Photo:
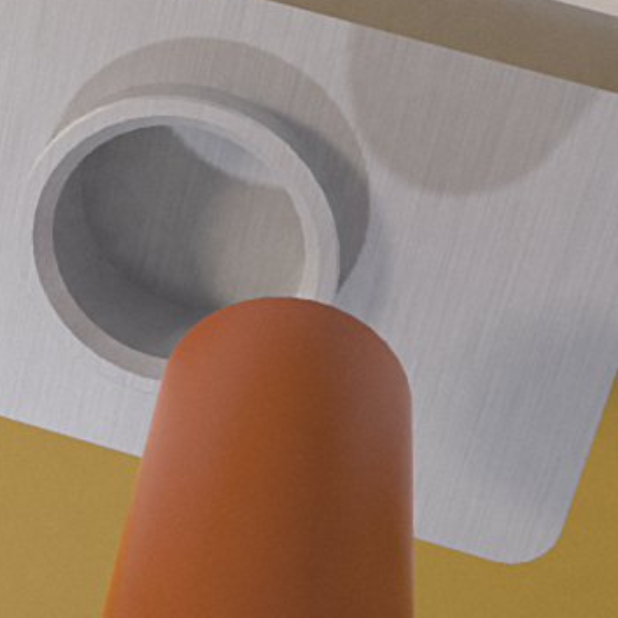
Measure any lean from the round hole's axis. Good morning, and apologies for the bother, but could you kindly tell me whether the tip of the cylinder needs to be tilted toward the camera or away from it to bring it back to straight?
Away
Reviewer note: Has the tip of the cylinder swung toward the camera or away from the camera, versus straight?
The tip has swung 3.7° toward the camera.
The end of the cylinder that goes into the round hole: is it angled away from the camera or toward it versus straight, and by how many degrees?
Toward the camera, 3.7°
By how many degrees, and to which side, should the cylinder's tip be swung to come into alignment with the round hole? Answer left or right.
4.9 degrees, right
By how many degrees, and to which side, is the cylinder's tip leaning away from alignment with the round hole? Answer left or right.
4.9 degrees, left
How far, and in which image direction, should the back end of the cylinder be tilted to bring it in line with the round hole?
4.9° to the left
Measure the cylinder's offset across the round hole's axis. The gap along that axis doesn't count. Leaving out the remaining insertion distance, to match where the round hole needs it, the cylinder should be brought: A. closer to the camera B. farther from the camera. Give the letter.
A
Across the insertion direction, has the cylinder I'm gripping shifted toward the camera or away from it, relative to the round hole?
It has shifted away from the camera.
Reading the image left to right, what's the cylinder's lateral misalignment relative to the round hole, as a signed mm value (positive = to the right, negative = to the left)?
+18.1 mm
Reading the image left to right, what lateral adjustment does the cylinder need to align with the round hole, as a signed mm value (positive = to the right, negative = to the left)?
-18.1 mm
